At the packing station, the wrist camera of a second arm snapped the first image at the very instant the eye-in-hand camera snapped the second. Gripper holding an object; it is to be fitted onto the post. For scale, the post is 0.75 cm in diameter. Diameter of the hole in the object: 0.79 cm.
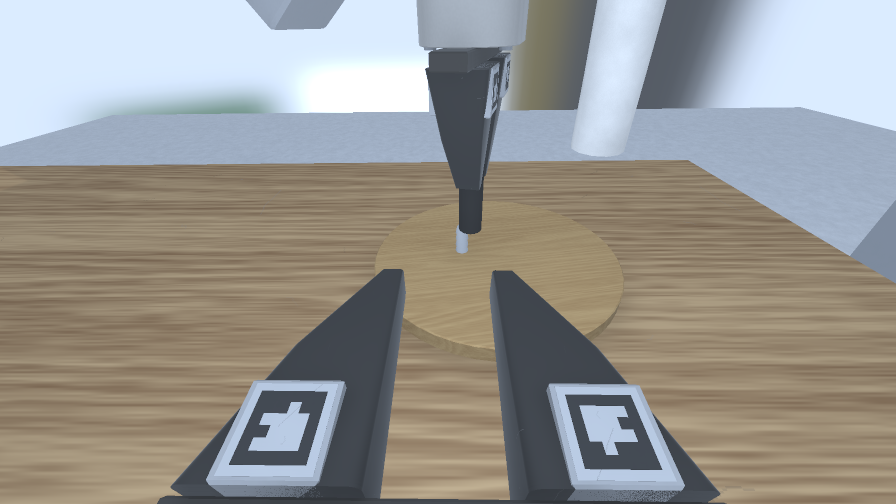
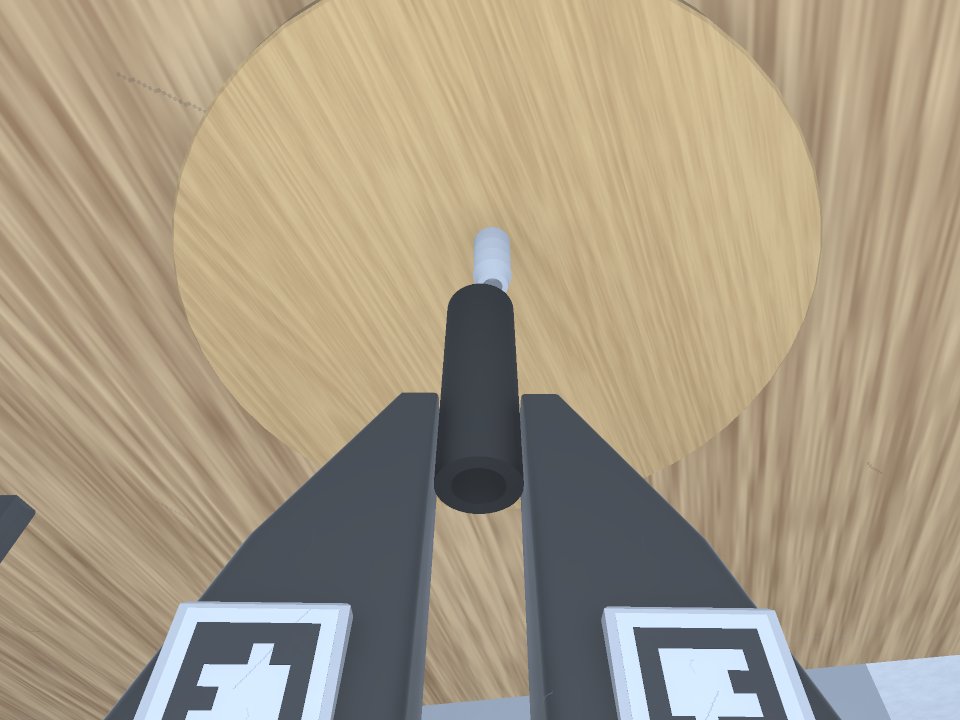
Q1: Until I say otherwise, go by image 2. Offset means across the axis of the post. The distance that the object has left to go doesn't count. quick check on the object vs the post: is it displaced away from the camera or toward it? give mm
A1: away from the camera, 5.1 mm

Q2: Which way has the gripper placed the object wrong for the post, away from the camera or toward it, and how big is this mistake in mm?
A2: Away from the camera, 5.1 mm.

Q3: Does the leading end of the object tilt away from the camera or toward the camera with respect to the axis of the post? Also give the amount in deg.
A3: 0 degrees
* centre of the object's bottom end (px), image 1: [470, 228]
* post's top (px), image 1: [462, 226]
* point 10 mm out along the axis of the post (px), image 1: [462, 211]
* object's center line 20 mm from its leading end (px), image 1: [471, 196]
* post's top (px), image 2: [492, 286]
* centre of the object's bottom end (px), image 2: [480, 310]
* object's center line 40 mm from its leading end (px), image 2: [479, 470]
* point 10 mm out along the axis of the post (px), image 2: [492, 318]
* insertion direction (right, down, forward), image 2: [0.01, -0.64, 0.77]
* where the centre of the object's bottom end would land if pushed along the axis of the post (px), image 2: [480, 308]
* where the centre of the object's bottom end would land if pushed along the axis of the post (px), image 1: [470, 229]

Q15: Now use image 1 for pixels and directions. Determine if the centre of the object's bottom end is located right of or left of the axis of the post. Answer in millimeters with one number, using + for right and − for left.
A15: 4.6

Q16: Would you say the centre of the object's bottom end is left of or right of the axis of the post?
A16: right
